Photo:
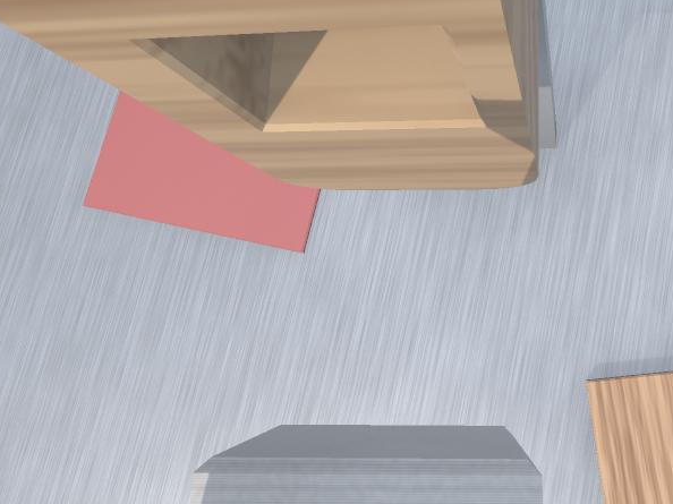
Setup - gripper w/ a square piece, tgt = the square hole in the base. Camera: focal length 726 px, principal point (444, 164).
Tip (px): (382, 438)
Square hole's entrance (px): (334, 89)
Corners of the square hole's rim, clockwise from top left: (141, 42), (439, 28), (480, 125), (265, 130)
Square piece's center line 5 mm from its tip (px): (381, 486)
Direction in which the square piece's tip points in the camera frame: [0.01, -0.97, 0.24]
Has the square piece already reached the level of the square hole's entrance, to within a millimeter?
No
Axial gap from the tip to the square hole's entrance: 41 mm
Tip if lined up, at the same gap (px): (310, 436)
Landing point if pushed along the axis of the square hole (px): (399, 91)
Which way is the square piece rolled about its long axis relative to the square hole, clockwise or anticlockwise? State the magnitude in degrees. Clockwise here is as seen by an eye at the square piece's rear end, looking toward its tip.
10° clockwise
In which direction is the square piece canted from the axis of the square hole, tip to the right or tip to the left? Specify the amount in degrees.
1° left
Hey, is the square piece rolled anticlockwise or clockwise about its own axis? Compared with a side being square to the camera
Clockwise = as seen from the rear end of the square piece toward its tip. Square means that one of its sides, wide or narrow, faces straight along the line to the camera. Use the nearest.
Anticlockwise
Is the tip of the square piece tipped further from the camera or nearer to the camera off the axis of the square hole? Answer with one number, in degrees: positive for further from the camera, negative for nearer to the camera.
0
